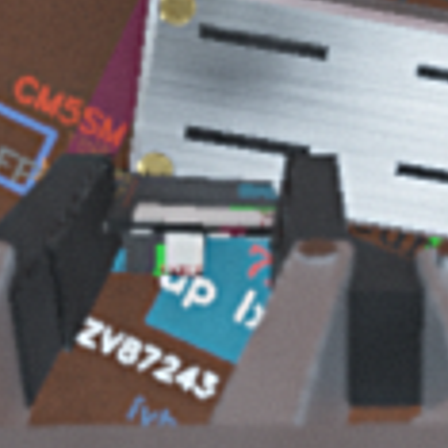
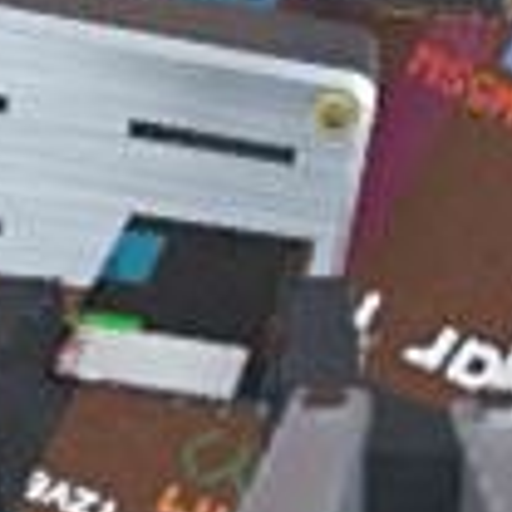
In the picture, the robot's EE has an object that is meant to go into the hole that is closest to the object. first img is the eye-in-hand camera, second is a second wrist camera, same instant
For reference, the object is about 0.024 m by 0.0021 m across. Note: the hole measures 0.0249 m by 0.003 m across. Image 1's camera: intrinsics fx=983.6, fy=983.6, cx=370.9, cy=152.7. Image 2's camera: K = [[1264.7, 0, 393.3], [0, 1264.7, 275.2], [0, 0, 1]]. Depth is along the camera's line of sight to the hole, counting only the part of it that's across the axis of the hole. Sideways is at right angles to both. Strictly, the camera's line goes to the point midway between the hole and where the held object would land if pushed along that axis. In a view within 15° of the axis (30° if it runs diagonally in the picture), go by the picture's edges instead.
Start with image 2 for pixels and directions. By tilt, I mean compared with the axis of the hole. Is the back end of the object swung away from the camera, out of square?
Yes

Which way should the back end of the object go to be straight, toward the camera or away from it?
Toward the camera, by 8°.

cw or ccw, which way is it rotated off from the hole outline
ccw

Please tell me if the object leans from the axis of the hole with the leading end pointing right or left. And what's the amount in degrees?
4 deg right

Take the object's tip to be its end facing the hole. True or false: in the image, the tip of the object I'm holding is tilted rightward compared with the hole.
True

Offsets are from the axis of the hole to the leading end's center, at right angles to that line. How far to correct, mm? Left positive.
5 mm

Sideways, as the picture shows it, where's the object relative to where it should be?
Too far right

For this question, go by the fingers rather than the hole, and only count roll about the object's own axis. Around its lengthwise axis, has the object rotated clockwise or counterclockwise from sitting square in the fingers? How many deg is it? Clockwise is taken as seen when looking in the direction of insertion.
5 deg clockwise

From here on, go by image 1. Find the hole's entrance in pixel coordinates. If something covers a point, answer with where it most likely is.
(247, 142)

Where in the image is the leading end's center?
(201, 182)

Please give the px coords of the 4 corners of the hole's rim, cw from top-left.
(185, 124), (311, 146), (308, 160), (183, 139)

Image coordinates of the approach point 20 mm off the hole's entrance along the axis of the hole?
(237, 173)

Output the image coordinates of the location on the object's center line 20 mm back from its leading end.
(198, 209)

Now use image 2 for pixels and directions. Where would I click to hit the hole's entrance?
(212, 142)

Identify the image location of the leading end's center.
(223, 231)

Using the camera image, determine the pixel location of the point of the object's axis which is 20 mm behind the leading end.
(182, 325)

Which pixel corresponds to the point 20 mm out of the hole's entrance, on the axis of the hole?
(191, 200)

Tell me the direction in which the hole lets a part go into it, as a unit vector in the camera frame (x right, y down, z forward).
[0.01, -0.48, 0.88]

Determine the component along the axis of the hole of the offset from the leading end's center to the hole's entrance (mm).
28

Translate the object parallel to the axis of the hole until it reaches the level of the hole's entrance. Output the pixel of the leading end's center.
(248, 147)

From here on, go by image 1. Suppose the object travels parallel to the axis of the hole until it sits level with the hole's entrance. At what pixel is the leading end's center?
(220, 138)
